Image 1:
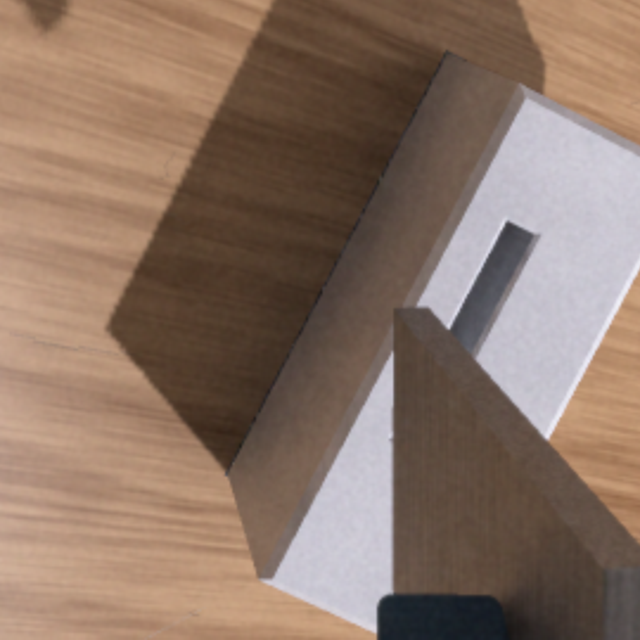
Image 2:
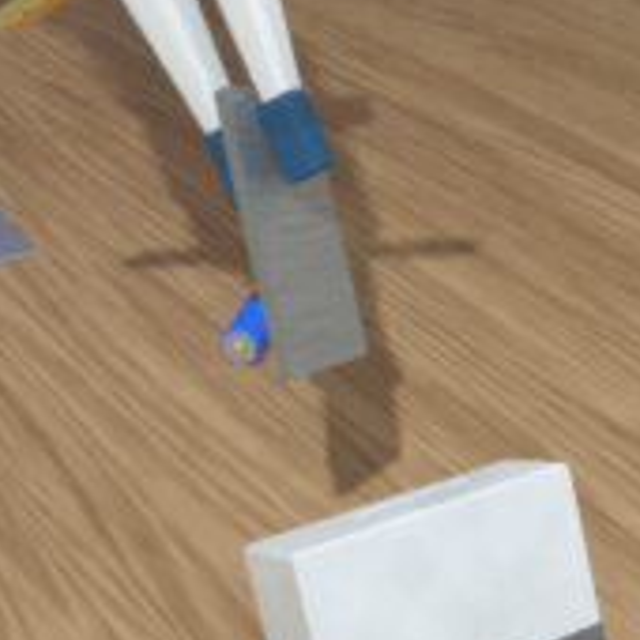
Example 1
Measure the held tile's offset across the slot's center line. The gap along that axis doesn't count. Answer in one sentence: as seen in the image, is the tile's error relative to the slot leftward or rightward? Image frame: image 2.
Its error is leftward.

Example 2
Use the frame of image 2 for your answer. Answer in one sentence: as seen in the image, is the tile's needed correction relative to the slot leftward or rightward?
Its needed correction is rightward.

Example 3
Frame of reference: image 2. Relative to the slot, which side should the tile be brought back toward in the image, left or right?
Right

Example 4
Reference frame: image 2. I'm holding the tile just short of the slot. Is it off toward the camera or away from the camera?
It's off away from the camera.

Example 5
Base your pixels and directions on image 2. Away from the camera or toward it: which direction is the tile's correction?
Toward the camera.

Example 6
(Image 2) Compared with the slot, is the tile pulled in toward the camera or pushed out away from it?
Pushed out
